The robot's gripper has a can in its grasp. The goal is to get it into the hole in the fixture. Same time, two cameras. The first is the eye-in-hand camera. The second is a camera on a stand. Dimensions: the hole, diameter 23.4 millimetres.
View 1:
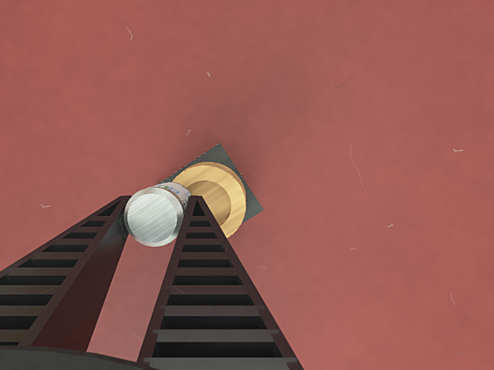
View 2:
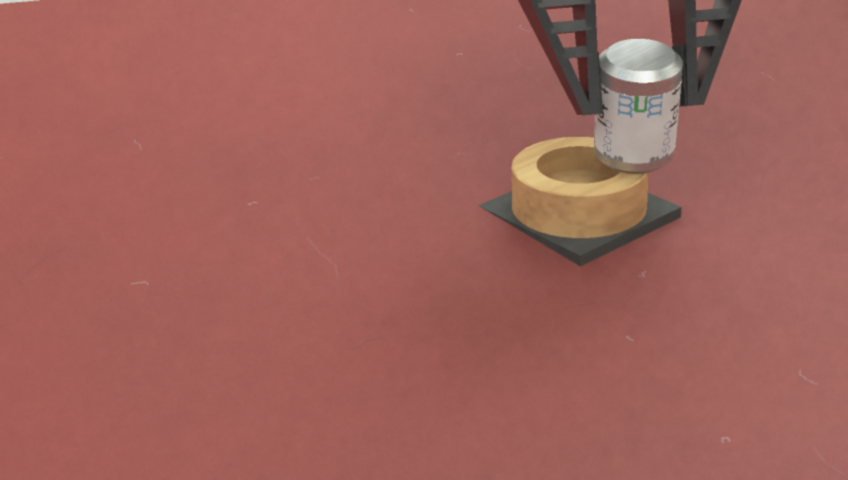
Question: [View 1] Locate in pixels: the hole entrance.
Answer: (205,205)
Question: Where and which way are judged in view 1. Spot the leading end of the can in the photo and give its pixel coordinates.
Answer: (172,205)
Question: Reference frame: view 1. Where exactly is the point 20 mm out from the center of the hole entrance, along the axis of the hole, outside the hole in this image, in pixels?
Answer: (198,219)
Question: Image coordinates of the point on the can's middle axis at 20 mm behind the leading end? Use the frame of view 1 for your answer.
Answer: (160,213)
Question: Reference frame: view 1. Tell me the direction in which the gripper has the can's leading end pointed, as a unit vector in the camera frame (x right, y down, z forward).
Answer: [0.00, -0.08, 1.00]
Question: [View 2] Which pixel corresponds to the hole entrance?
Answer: (579,164)
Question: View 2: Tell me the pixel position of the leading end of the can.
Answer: (633,156)
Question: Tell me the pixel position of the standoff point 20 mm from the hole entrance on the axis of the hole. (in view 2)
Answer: (581,95)
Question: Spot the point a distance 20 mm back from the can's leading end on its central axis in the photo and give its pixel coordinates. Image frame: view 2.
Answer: (638,91)
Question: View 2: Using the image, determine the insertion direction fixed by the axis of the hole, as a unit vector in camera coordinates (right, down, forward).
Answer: [0.04, 0.88, 0.48]
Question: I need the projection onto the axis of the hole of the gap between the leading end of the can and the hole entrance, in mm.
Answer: 1
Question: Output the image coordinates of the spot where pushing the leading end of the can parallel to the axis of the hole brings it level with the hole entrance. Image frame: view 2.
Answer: (633,160)
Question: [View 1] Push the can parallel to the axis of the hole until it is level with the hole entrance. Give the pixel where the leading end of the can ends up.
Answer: (173,204)
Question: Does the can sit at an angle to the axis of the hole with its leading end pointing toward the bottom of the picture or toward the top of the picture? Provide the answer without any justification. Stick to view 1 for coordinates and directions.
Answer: Down
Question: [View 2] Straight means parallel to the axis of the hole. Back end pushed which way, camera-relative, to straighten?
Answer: Away from the camera.
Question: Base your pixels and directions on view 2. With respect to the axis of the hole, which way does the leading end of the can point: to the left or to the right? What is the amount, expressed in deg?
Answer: 1.4° left
